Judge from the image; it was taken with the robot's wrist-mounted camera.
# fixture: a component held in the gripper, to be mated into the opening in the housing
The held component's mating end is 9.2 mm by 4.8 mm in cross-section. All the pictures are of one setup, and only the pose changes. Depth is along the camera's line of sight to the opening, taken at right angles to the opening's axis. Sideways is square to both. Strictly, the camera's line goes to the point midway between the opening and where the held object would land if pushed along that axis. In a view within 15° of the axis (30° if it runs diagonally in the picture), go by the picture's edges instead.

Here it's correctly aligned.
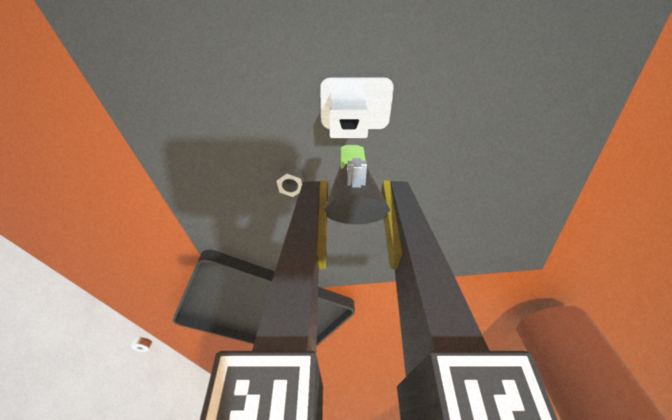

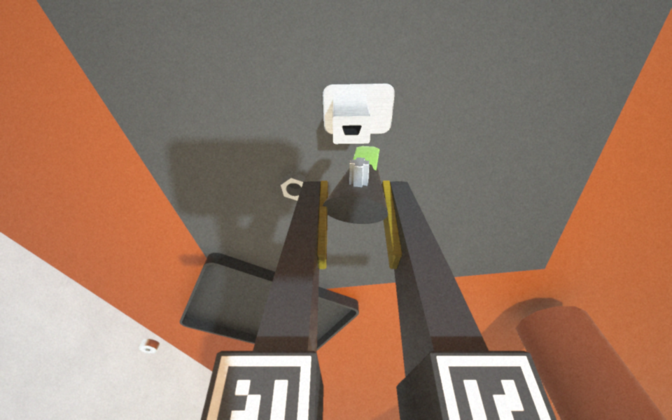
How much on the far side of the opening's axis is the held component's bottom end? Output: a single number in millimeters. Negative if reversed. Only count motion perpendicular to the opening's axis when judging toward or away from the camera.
-2.4
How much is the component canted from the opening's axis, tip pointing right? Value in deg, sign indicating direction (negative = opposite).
10.6
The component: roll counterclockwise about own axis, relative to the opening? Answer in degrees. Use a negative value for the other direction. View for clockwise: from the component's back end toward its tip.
0.4
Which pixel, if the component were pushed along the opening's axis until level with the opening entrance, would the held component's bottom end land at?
[363, 123]

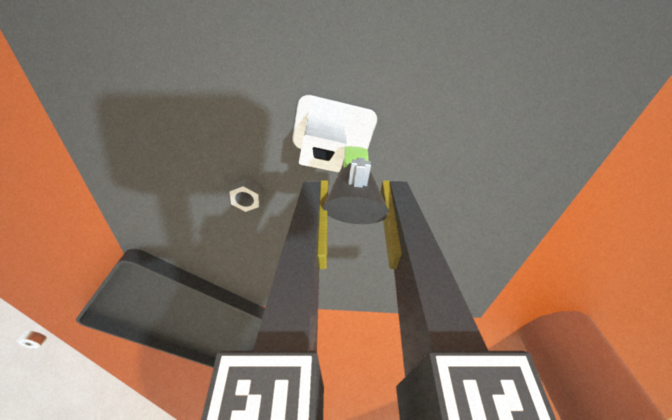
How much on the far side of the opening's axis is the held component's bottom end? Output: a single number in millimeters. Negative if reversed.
-3.1
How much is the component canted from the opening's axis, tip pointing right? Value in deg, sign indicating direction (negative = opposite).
2.7
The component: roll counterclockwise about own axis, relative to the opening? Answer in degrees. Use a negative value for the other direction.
8.1
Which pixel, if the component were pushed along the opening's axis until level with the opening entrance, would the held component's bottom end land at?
[355, 147]

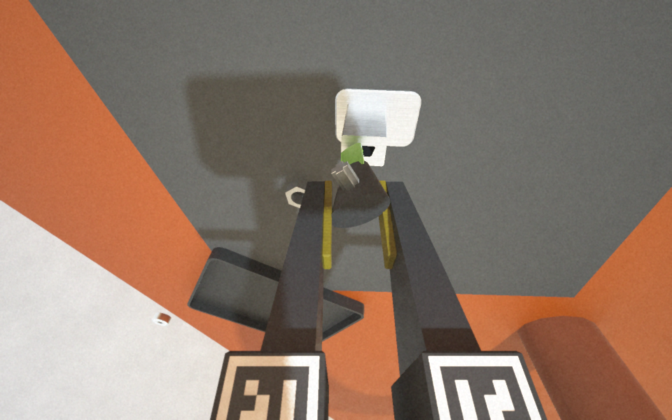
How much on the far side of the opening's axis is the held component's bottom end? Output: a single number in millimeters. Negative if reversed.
-1.2
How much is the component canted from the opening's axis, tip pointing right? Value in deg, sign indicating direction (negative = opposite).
-6.1
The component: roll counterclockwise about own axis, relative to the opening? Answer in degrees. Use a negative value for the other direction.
30.9
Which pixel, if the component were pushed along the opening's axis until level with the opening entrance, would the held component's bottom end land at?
[352, 147]

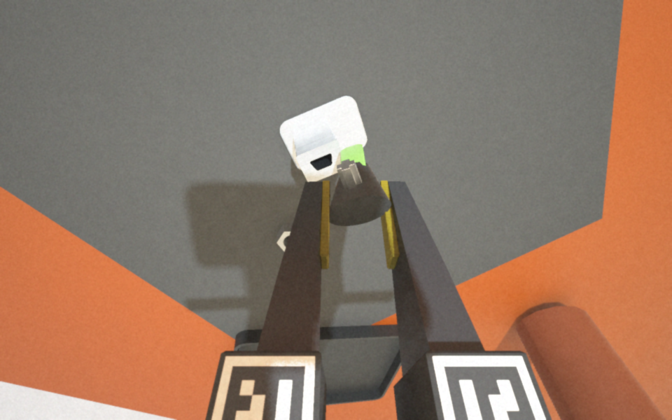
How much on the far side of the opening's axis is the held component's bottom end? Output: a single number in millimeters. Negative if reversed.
-0.8
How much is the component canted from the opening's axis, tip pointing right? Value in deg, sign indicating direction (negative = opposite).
10.6
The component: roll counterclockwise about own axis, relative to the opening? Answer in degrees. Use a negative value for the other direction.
0.3
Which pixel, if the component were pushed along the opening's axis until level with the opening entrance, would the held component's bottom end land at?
[352, 147]
